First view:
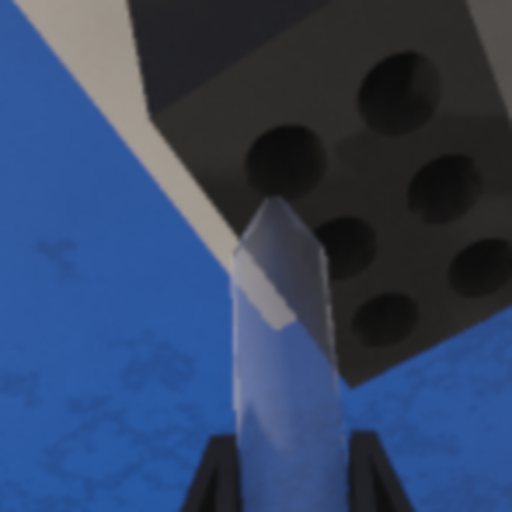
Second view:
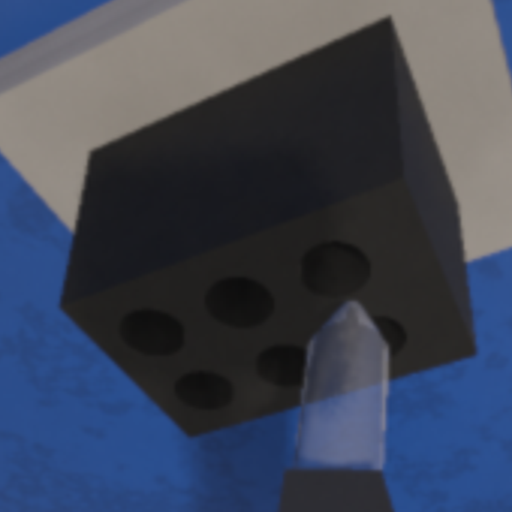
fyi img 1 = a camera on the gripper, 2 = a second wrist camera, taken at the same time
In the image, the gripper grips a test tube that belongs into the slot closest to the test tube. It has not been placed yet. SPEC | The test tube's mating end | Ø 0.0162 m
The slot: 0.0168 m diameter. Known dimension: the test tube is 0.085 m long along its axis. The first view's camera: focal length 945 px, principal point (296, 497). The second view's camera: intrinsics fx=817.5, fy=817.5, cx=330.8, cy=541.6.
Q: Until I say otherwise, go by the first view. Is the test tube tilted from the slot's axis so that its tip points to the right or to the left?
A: right
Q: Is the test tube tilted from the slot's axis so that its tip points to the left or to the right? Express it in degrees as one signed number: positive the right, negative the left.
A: 9
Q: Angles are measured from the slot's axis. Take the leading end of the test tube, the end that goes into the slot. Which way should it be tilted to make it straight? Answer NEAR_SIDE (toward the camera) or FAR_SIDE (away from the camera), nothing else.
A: FAR_SIDE
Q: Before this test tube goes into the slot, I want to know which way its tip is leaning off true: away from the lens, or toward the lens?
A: Toward the lens
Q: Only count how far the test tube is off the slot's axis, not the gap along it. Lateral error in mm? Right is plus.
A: -4.5 mm
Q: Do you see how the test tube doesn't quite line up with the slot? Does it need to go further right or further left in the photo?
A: It needs to go further right.
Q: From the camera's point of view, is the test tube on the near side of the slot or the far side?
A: The near side.
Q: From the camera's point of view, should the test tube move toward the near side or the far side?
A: Toward the far side.
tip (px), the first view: (274, 205)
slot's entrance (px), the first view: (286, 164)
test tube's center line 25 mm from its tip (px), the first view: (281, 307)
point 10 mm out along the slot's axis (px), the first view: (296, 194)
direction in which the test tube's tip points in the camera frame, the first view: [-0.06, -0.84, 0.54]
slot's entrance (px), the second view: (334, 270)
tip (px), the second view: (352, 308)
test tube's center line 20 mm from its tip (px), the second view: (346, 371)
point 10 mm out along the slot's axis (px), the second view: (335, 302)
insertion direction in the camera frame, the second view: [-0.01, -0.88, 0.48]
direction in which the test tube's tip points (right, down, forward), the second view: [0.07, -0.80, 0.60]
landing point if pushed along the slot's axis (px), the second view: (350, 252)
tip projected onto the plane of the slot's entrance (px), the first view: (258, 153)
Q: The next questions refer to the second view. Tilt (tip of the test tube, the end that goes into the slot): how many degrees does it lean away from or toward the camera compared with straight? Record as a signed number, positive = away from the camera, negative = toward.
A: 8°
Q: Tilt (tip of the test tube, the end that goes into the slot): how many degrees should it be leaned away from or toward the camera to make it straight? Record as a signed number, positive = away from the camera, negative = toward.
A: -8°
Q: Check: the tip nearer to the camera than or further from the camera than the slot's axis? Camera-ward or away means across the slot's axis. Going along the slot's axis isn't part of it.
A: nearer
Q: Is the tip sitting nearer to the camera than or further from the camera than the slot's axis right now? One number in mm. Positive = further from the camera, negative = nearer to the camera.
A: -5.1
